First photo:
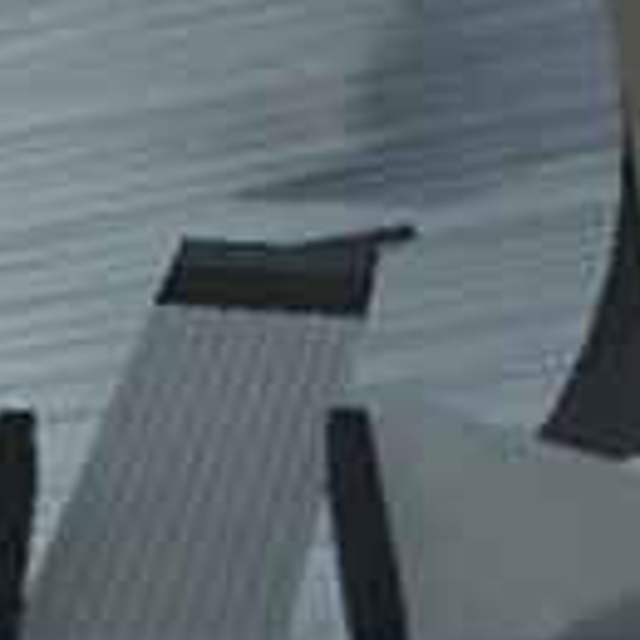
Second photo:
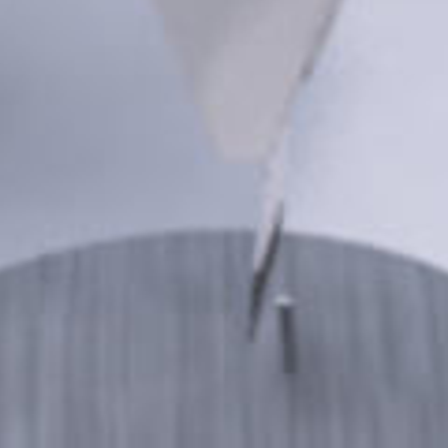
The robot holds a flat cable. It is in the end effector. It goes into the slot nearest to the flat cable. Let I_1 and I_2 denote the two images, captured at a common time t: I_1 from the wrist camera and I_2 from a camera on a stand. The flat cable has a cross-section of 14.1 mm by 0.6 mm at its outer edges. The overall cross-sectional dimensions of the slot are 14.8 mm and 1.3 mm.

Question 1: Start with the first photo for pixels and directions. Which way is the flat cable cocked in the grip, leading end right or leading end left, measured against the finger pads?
right
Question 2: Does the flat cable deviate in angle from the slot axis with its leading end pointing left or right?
right
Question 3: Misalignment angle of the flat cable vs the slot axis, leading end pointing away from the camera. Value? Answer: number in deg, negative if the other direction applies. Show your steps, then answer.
Leading end at (281, 246)
30 mm back along its center line: (203, 477)
If it were straight, that would be at (235, 416)
The difference has a component of 68.5 px farther from the camera
At about 15.85 px/mm, that's 68.5 / 15.85 = 4.3 mm
Its tail end leans asin(4.3 / 30) = 8° that way, so its leading end points closer to the camera
Answer: -8
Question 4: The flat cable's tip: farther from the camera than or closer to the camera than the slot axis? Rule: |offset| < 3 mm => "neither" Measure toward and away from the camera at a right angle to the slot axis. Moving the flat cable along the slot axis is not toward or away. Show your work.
The first photo: leading end at (281, 246), slot at (313, 251)
The second photo: leading end at (262, 304), slot at (286, 335)
Let g be the gap along the axis, d the offset away from the first photo's camera, and s the offset to the right in the first photo
s ≈ -2.3 mm
In the first photo it looks 0.2 mm out along the axis: 0.33 g + 0.94 d + 0.02 s = 0.2
In the second photo it looks 3.7 mm out along the axis: 0.83 g - 0.24 d + 0.5 s = 3.7
Solving: g = 5.4 mm, d = -1.6 mm
Answer: neither
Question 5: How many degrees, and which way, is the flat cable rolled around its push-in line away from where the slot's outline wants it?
13° clockwise.
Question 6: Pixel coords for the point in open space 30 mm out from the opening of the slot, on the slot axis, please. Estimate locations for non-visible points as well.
(276, 415)
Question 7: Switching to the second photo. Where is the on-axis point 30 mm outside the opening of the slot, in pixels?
(273, 113)
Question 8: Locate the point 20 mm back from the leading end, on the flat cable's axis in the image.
(275, 165)
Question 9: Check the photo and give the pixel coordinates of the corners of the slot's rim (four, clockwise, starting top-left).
(279, 300), (289, 299), (293, 371), (282, 371)
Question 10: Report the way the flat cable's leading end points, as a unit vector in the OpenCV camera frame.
[-0.11, 0.87, 0.47]
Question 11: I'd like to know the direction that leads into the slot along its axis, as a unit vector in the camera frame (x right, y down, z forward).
[0.02, 0.91, 0.40]
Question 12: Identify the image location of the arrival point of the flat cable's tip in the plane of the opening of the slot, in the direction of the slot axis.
(265, 343)
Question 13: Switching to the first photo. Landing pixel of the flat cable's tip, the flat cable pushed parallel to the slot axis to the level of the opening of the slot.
(287, 223)
